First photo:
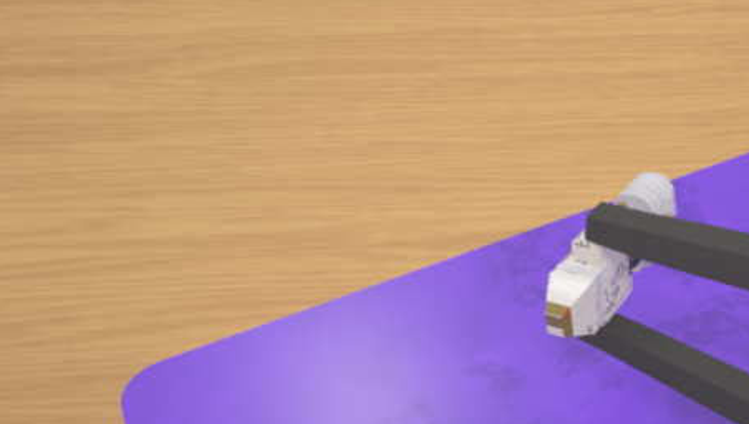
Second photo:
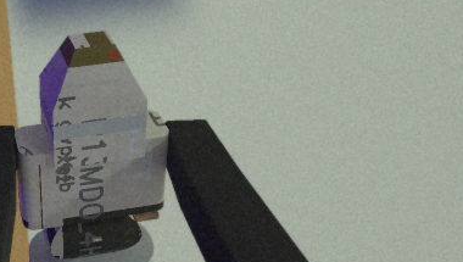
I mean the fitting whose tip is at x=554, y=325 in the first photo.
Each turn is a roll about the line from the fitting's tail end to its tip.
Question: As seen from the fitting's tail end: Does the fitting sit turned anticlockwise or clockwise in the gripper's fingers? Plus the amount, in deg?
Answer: Clockwise, 9 deg
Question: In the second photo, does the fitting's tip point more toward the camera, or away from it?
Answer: Toward
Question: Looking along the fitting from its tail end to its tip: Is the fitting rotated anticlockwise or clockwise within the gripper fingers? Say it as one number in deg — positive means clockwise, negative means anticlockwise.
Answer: +9
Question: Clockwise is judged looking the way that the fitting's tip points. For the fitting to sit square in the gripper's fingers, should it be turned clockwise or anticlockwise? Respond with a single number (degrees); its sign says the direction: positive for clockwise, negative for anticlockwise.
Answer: -9
